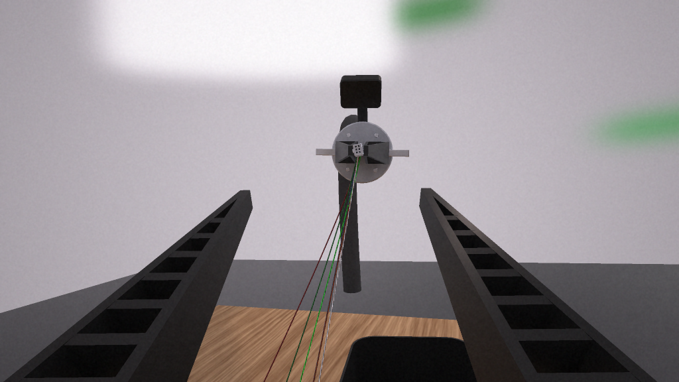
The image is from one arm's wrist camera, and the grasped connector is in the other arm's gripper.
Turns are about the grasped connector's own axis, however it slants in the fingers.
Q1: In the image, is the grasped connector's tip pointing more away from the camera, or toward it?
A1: Toward

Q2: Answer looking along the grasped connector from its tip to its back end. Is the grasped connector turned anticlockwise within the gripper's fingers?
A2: Yes
